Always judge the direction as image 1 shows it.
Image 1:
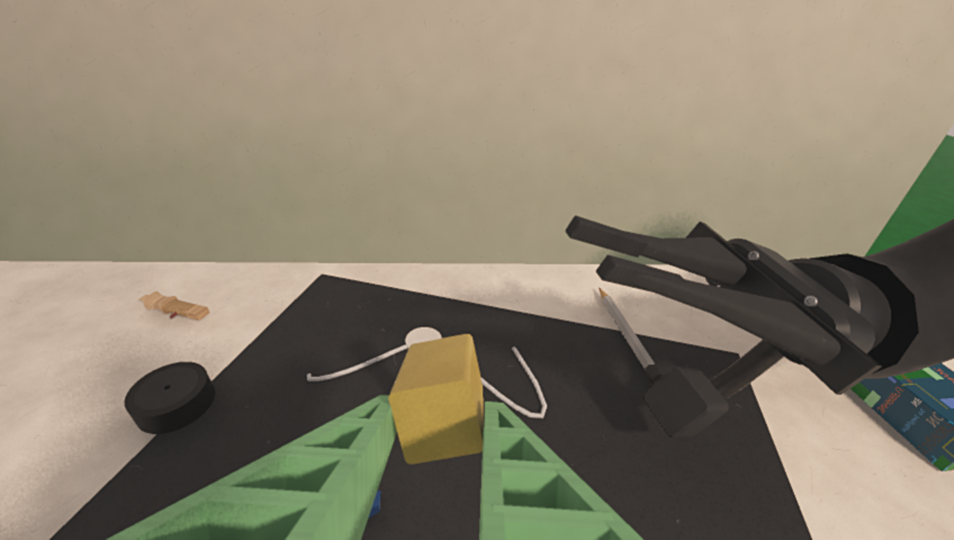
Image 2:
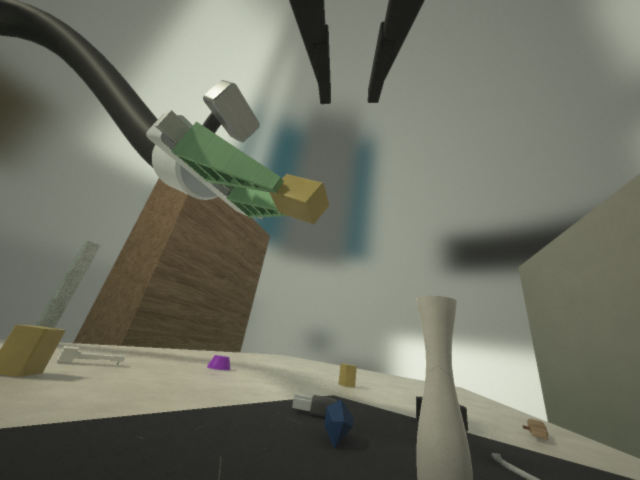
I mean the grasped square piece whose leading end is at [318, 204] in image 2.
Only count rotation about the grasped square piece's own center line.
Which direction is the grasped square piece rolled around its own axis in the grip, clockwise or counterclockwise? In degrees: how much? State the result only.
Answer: counterclockwise, 14°

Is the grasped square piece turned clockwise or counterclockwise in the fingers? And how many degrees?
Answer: counterclockwise, 14°
